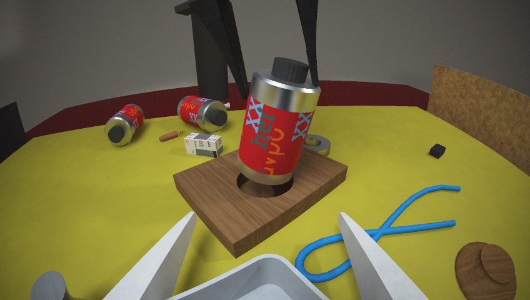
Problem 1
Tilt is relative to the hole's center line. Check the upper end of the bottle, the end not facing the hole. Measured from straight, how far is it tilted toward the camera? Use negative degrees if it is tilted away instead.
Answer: 4°
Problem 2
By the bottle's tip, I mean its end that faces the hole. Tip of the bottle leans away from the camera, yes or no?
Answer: Yes
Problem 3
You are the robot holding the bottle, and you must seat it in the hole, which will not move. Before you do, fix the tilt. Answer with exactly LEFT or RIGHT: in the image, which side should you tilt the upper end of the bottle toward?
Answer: LEFT
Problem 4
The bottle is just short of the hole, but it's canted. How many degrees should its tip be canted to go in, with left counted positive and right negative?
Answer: -13°
